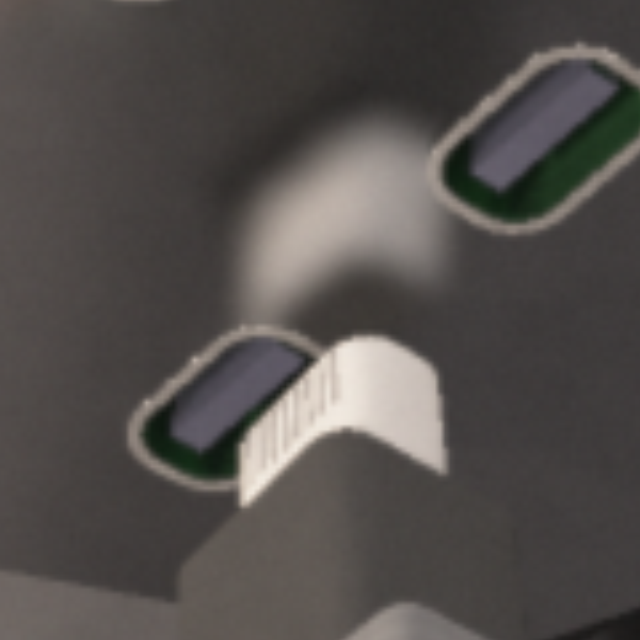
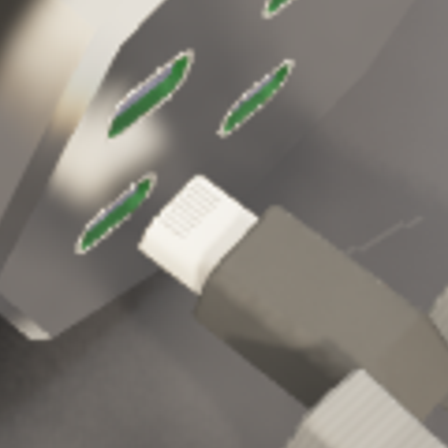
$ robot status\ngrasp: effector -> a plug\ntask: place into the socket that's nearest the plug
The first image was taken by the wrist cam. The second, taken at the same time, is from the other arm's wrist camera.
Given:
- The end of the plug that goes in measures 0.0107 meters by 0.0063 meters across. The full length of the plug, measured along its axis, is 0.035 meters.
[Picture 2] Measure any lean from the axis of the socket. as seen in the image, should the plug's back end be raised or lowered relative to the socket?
it should be lowered.

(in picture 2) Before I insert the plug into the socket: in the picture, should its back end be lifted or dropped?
Dropped

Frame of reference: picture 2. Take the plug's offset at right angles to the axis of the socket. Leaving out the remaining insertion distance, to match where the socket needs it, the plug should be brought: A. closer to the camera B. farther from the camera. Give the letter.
A

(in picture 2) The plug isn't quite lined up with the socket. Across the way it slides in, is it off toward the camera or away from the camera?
away

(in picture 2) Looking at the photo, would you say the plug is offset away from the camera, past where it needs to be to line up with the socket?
Yes

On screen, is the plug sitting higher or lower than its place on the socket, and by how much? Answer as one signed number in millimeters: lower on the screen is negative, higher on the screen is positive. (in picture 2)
+4 mm

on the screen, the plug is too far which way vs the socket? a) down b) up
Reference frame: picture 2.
b

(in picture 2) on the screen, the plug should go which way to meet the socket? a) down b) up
a

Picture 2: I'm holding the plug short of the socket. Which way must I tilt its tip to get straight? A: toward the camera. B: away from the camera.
B

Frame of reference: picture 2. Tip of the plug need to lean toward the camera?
No

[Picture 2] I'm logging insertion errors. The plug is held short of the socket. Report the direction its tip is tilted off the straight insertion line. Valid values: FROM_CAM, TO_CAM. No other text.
TO_CAM
